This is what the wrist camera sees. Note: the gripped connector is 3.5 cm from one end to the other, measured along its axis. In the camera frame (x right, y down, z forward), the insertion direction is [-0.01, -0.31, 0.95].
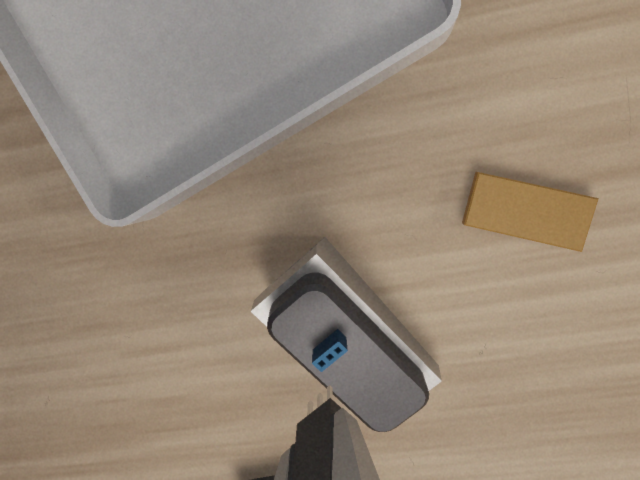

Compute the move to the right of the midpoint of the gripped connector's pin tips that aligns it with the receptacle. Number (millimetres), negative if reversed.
2.9
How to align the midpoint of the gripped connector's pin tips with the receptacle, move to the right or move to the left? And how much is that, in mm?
2.9 mm right
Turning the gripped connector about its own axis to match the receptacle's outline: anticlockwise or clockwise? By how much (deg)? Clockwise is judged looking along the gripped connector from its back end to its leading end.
1° clockwise
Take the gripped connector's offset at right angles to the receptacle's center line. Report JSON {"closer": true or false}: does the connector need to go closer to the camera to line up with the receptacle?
{"closer": false}
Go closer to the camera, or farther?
Farther.
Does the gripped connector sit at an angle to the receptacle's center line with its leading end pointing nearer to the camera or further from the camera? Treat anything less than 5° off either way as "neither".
neither
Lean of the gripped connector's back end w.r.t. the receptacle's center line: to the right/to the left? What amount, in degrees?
1° left
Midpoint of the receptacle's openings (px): x=329, y=357
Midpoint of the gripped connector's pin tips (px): x=320, y=395
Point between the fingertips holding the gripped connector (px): x=318, y=434
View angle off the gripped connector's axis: 37°
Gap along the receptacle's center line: 25.8 mm
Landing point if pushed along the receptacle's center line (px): x=320, y=345
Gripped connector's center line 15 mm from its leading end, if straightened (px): x=320, y=433
